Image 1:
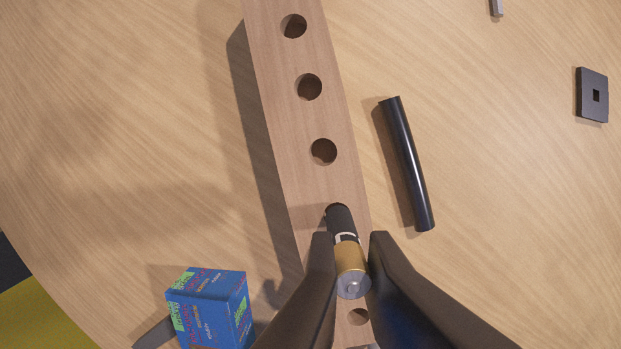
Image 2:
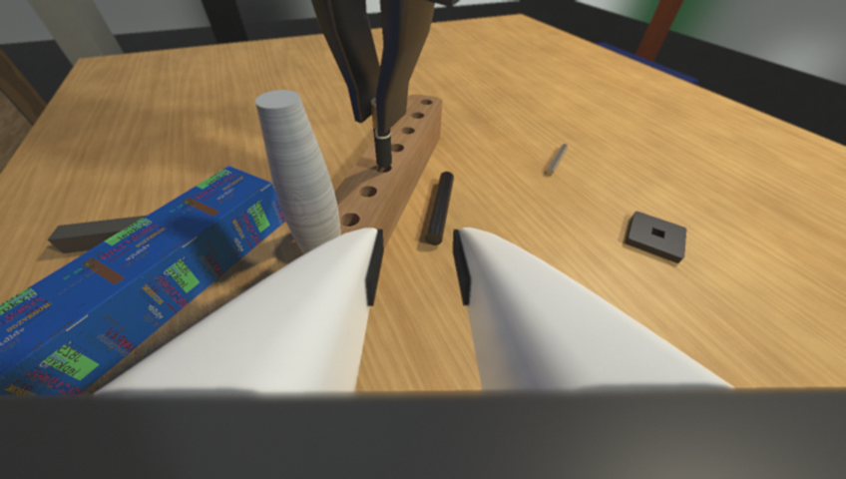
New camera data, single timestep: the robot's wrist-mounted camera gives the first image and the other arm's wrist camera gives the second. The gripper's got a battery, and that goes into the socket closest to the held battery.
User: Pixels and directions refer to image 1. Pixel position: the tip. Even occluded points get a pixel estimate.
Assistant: (338, 217)
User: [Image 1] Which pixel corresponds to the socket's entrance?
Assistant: (337, 215)
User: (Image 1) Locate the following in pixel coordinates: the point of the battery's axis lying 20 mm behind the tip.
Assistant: (343, 241)
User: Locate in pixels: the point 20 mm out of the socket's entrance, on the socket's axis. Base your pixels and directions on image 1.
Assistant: (337, 232)
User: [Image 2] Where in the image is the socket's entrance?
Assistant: (383, 167)
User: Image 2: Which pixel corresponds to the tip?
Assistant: (384, 162)
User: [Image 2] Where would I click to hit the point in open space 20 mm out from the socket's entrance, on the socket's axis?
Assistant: (381, 141)
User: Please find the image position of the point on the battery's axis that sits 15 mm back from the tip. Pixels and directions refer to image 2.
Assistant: (382, 144)
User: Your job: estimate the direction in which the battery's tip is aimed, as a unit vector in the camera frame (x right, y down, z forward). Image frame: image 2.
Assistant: [-0.04, 0.58, 0.81]
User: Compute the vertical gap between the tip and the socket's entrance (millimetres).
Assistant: 4.1
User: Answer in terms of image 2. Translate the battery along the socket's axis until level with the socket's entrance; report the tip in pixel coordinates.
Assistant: (384, 167)
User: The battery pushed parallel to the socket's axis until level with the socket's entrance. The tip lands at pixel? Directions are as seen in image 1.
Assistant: (338, 214)
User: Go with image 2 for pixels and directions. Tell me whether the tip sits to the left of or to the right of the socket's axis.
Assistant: Right
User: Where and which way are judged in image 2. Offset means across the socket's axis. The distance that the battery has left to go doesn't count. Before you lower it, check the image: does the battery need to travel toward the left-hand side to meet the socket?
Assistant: Yes
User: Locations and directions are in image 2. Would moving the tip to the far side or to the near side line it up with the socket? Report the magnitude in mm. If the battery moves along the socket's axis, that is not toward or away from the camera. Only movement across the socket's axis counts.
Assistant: 0.2 mm to the near side
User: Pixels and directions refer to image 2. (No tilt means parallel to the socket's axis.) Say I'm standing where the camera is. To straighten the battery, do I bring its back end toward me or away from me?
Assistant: Away
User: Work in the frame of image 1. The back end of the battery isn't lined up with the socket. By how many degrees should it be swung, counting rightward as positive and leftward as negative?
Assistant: -4°
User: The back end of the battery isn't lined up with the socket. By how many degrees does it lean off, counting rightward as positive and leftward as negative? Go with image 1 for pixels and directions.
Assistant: +4°
